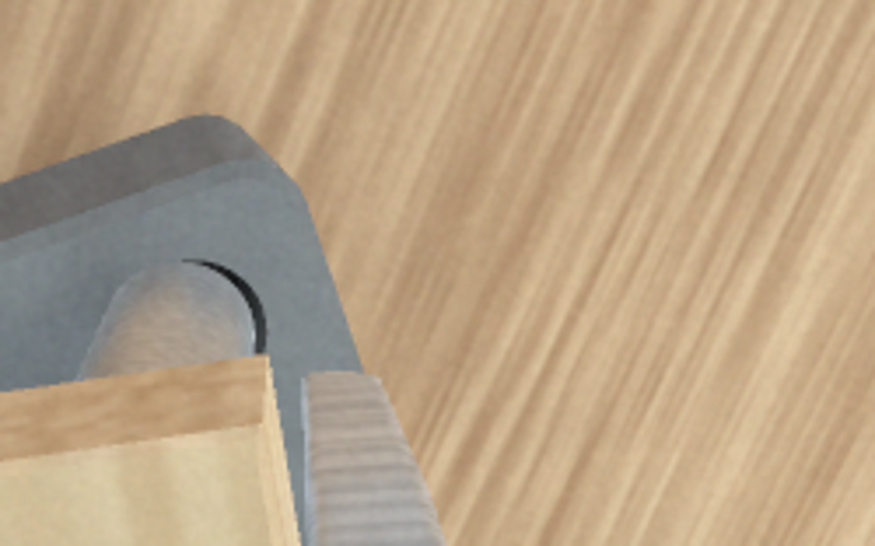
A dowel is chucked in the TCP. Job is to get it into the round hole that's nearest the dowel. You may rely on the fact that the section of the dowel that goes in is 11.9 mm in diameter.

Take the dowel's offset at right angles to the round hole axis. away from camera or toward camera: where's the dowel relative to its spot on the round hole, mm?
toward camera, 2.0 mm
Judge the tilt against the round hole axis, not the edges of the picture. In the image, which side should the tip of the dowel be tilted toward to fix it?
Left
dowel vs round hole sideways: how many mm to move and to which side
0.9 mm, right
